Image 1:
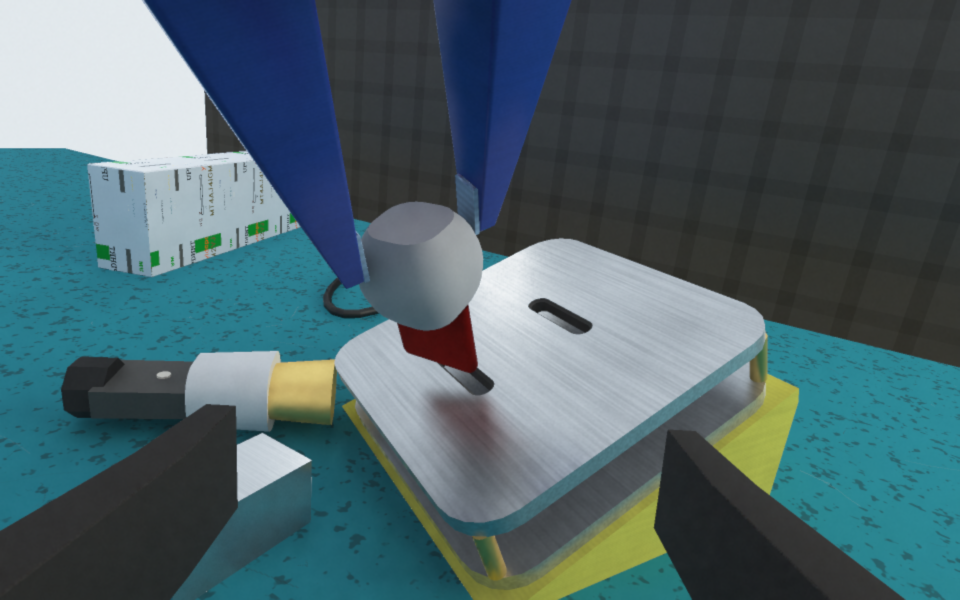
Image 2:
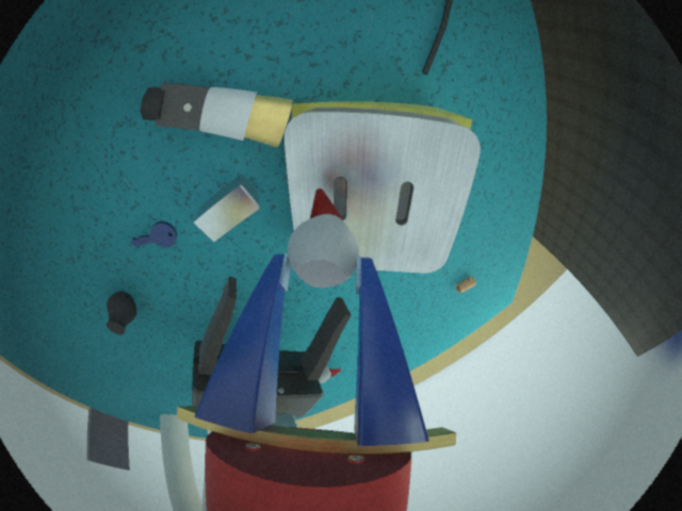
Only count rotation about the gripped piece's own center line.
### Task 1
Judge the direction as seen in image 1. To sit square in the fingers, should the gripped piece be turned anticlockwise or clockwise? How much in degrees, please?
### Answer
27° clockwise
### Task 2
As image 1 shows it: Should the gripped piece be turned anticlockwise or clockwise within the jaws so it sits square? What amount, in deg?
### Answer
27° clockwise
